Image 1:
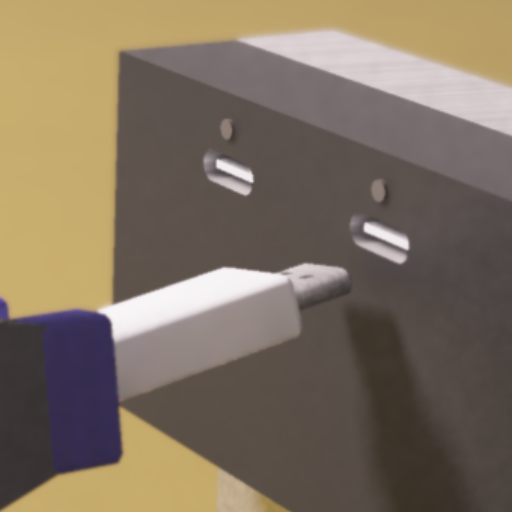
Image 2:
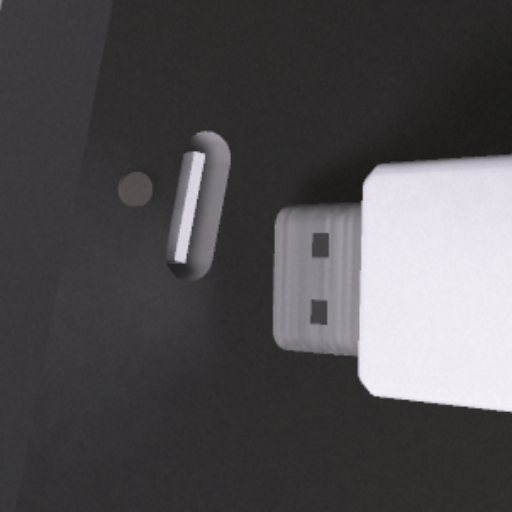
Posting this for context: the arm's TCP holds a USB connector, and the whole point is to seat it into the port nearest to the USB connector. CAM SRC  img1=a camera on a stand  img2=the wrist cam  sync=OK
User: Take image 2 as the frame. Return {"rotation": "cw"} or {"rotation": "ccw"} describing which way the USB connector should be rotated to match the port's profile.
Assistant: {"rotation": "cw"}
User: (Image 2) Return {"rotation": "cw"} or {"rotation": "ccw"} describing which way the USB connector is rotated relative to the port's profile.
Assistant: {"rotation": "ccw"}
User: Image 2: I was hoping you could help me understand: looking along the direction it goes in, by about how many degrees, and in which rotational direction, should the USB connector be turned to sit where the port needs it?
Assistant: 12.0° clockwise
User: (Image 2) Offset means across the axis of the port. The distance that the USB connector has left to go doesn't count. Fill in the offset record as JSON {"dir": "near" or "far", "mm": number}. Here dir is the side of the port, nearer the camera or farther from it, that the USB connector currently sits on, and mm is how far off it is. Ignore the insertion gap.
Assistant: {"dir": "far", "mm": 3.4}
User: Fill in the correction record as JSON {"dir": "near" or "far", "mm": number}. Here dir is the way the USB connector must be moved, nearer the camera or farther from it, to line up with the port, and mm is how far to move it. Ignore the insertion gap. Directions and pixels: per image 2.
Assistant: {"dir": "near", "mm": 3.4}
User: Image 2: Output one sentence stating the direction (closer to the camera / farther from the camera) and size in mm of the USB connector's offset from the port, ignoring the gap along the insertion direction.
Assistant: The USB connector is 3.4 mm farther from the camera.
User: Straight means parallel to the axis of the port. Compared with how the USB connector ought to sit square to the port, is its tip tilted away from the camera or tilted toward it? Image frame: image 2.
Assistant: Toward it
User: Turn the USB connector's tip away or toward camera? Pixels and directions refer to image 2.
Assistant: away
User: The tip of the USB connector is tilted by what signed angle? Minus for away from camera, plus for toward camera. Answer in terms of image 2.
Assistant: +9.3°
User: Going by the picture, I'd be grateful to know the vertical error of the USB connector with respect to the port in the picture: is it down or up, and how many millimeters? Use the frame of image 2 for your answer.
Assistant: Down, 4.4 mm
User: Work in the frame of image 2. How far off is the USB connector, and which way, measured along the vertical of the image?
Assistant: 4.4 mm toward the bottom
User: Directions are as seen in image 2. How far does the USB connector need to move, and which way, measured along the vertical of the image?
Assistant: 4.4 mm toward the top
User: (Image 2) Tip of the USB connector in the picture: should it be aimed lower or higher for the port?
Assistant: lower
